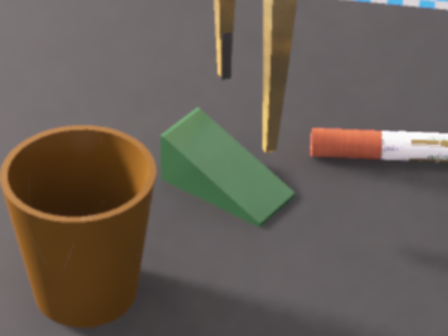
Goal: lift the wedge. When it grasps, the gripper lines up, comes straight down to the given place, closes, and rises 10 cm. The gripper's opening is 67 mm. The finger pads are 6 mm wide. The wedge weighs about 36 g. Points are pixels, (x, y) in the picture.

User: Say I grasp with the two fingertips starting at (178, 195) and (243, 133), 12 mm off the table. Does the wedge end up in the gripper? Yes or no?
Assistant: Yes
